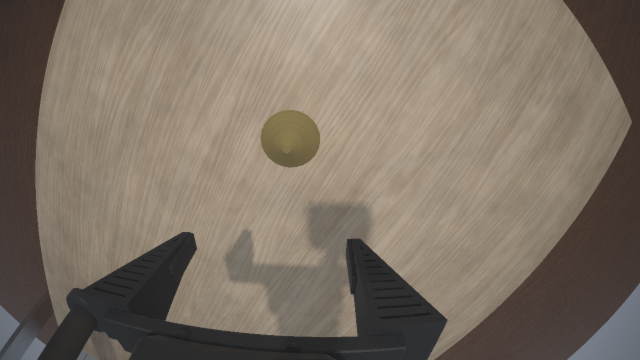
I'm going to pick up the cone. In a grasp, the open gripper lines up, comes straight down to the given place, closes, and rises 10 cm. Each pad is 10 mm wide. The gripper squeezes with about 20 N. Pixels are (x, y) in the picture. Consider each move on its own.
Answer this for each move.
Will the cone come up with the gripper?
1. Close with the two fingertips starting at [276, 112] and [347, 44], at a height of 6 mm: No
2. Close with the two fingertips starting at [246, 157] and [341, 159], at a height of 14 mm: No
